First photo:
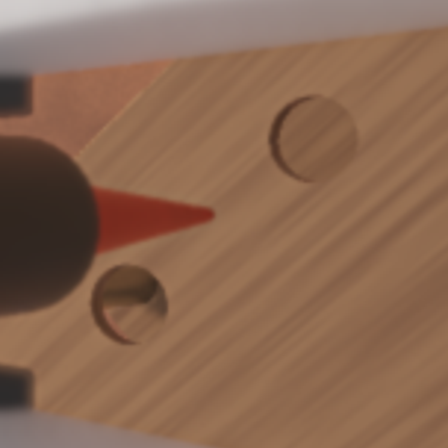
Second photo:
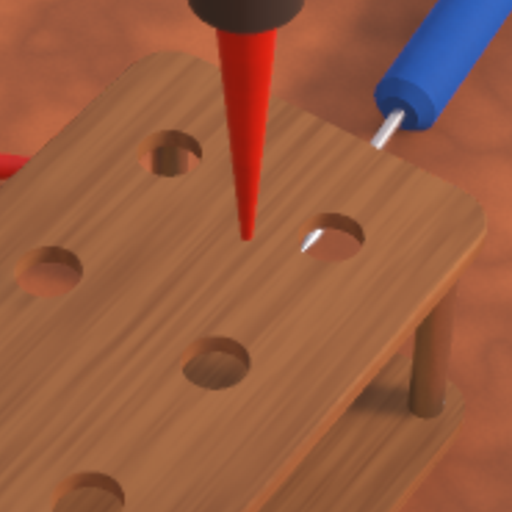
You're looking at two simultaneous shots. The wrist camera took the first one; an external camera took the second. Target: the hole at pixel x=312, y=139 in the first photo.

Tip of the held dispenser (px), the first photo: (206, 214)
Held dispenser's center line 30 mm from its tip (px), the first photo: (65, 221)
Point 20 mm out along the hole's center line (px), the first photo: (236, 133)
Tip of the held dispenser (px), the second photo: (246, 236)
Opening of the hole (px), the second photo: (215, 362)
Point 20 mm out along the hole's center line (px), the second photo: (217, 248)
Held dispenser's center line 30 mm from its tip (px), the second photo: (246, 50)
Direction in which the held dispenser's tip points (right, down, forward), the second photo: [-0.06, 0.70, 0.71]
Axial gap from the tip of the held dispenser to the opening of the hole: 13 mm
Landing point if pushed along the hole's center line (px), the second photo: (244, 311)
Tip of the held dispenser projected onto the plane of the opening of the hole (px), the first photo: (258, 213)
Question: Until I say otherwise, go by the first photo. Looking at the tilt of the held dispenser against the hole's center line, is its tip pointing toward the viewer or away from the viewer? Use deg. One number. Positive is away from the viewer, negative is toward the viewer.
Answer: 1.2
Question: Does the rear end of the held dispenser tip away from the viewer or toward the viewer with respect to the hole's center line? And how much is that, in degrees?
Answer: Toward, 1.2°
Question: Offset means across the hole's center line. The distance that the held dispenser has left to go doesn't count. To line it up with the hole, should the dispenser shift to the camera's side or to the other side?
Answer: the camera's side
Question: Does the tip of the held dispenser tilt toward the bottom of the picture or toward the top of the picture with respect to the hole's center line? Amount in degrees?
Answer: Up, 0.3°
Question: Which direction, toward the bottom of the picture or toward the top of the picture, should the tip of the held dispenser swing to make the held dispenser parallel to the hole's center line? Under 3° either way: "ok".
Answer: ok
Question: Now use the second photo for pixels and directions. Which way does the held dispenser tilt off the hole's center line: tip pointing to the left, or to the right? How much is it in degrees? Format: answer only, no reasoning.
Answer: Right, 1.2°
